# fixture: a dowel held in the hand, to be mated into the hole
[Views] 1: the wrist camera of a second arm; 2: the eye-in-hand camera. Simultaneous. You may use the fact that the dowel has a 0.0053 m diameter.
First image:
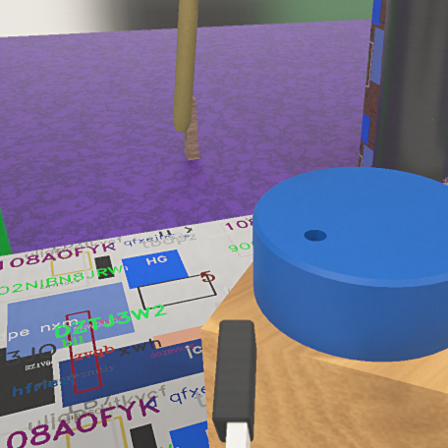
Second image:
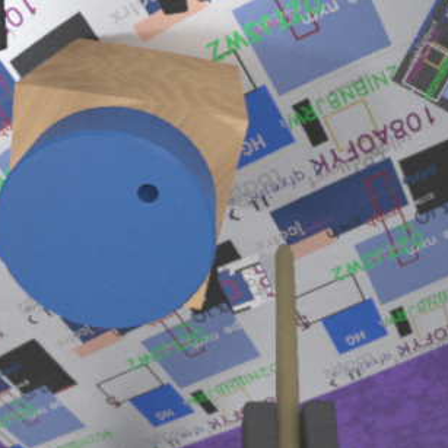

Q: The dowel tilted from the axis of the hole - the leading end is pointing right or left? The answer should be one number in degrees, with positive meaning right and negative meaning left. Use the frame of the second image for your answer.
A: +3
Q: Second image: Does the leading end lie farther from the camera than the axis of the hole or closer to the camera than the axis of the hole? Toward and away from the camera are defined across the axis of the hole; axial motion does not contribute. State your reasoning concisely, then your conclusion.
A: The second image: leading end at [284, 247], hole at [147, 193]
The first image: leading end at [181, 131], hole at [315, 235]
Let g be the gap along the axis, d the offset away from the second image's camera, and s the offset to the right in the second image
s ≈ 41.1 mm
In the second image it looks 4.9 mm out along the axis: 0.43 g + 0.87 d - 0.24 s = 4.9
In the first image it looks 28.2 mm out along the axis: 0.86 g + 0.5 d + 0.05 s = 28.2
Solving: g = 28.8 mm, d = 2.7 mm
Answer: farther
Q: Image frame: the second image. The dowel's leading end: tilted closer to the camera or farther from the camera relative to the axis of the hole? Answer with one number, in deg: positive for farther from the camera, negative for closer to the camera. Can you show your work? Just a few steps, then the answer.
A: If it were straight, the dowel would be seen about 31° from end-on
It's seen about 45° from end-on
Its back end leans 45 - 31 = 14° farther from the camera, so its leading end points closer to the camera
Answer: -14
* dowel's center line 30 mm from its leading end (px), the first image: [187, 22]
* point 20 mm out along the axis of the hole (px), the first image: [318, 175]
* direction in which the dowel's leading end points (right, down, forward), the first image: [-0.12, 0.95, 0.29]
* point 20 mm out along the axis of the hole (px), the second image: [140, 222]
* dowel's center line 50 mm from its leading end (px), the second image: [287, 406]
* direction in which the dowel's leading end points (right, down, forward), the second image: [0.05, -0.80, 0.59]
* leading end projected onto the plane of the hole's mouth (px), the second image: [274, 202]
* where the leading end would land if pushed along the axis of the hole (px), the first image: [187, 218]
